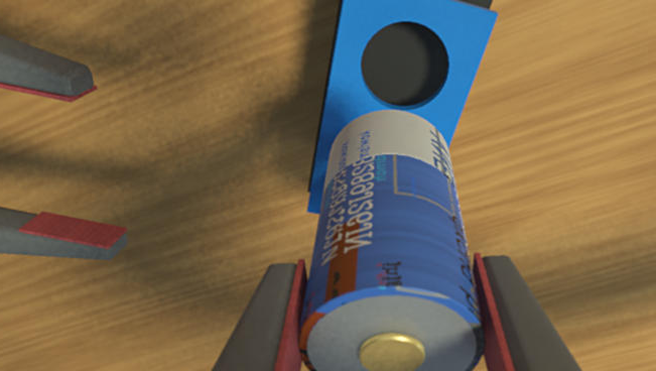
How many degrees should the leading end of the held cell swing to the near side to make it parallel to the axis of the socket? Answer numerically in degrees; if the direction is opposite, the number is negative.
-1

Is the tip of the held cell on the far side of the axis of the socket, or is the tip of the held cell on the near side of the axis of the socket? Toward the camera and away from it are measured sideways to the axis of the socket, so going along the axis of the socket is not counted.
near side

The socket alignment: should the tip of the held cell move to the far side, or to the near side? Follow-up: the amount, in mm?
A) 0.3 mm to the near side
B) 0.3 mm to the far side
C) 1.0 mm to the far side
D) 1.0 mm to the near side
C

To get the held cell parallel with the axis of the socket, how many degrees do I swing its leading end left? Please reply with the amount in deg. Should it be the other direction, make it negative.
1
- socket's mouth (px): (405, 68)
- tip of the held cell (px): (389, 165)
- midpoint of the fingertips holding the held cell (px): (390, 277)
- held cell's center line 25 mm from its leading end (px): (390, 223)
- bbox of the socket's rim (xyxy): [360, 21, 449, 110]
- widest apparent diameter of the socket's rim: 90 px
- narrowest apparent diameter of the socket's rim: 88 px
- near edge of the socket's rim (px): (401, 21)
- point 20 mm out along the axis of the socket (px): (407, 88)
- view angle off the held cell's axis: 32 degrees
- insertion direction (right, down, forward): [-0.04, -0.65, 0.76]
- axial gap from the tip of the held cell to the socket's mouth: 73.1 mm
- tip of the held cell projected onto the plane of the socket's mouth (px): (384, 68)
